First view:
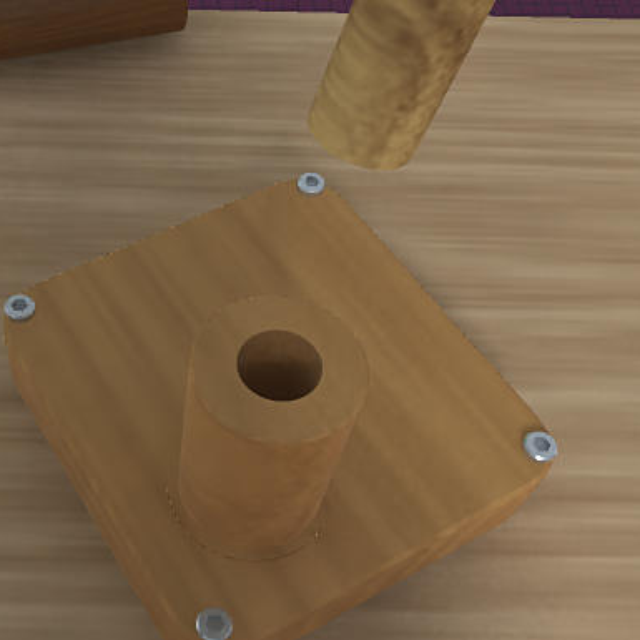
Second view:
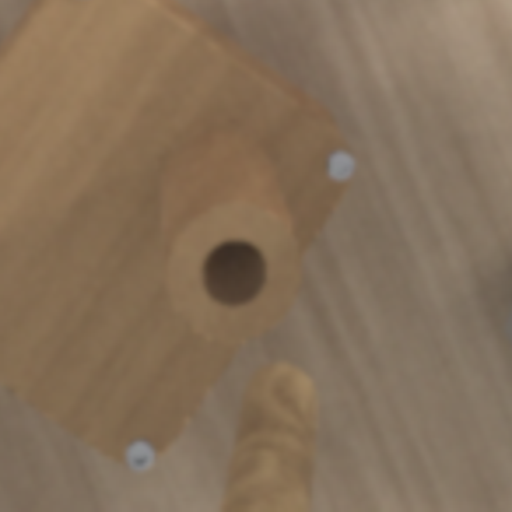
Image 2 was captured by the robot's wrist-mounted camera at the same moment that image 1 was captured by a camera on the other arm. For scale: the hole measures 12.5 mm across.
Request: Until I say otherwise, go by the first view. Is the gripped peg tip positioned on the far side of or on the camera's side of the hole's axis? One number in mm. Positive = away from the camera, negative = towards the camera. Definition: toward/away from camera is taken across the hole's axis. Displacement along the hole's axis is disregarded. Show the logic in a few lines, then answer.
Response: The first view: tip at (360, 133), hole at (279, 365)
The second view: tip at (280, 402), hole at (234, 272)
Let g be the gap along the axis, d the offset away from the first view's camera, and s the offset to the right in the first view
s ≈ 2.3 mm
In the first view it looks 24.0 mm out along the axis: 0.58 g + 0.82 d - 0.01 s = 24.0
In the second view it looks 3.1 mm across the axis (right is positive): -1.0 d + 0.05 s = 3.1
Solving: g = 45.6 mm, d = -3.0 mm
Answer: -3.0
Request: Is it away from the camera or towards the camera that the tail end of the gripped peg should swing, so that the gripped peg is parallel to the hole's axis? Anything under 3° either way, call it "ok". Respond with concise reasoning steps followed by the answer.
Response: Tip at (360, 133)
10 mm back along its center line: (404, 39)
If it were straight, that would be at (385, 45)
The difference has a component of 12.5 px away from the camera
At about 7.22 px/mm, that's 12.5 / 7.22 = 1.7 mm
Its tail end leans asin(1.7 / 10) = 10° that way, so its tip points towards the camera
Answer: Towards
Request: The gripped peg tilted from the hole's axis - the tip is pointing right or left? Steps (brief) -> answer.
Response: Tip at (360, 133)
10 mm back along its center line: (404, 39)
If it were straight, that would be at (385, 45)
The difference has a component of 17.3 px right
At about 11.26 px/mm, that's 17.3 / 11.26 = 1.5 mm
Its tail end leans asin(1.5 / 10) = 9° that way, so its tip points left
Answer: Left
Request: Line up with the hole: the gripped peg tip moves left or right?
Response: Left
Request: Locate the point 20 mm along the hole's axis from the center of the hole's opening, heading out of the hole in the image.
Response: (302, 275)
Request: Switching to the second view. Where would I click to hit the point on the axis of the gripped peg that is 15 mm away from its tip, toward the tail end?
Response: (273, 453)
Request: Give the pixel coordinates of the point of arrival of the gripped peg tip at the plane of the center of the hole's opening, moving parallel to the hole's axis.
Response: (248, 258)
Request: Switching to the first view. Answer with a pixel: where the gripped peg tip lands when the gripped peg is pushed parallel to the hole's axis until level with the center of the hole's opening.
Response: (290, 385)
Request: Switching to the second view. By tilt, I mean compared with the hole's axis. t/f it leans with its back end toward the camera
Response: true
